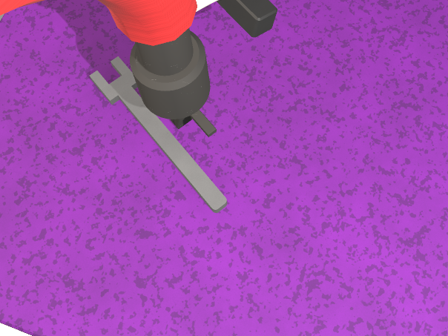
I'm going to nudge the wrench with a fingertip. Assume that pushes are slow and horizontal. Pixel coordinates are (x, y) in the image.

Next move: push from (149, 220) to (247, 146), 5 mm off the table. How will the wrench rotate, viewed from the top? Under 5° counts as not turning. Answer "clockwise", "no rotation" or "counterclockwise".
counterclockwise

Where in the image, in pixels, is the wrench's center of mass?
(155, 128)

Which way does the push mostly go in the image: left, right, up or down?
right
